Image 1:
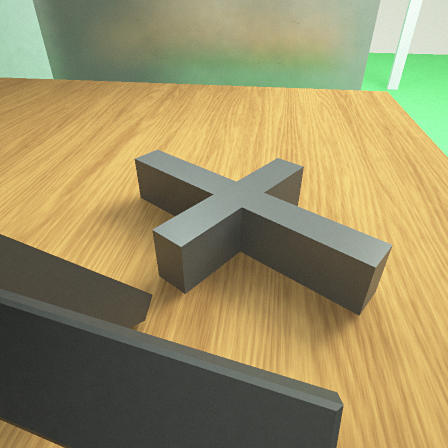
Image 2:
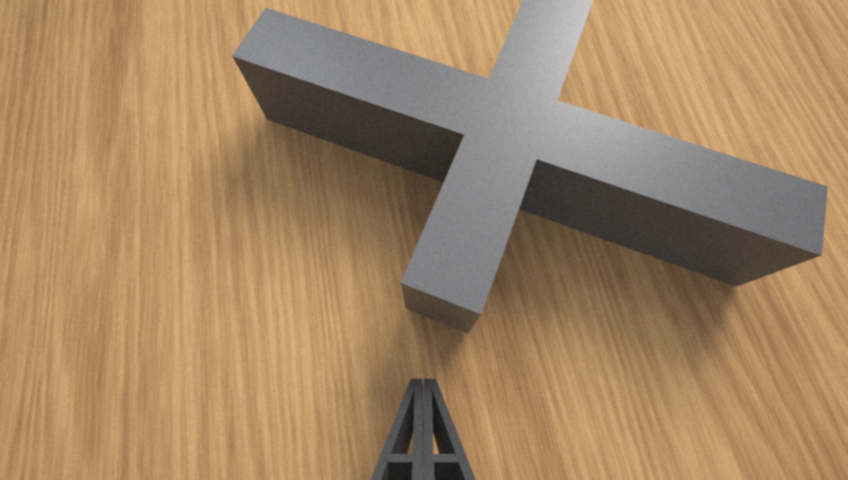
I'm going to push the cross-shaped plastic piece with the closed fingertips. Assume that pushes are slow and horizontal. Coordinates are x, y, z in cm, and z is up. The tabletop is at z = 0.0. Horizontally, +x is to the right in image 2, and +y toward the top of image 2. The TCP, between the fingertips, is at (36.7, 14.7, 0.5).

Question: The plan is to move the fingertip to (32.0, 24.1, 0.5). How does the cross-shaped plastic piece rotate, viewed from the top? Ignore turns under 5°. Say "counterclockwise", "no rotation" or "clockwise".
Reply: clockwise

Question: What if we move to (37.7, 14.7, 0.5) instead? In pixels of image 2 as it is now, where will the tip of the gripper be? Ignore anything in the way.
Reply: (465, 397)
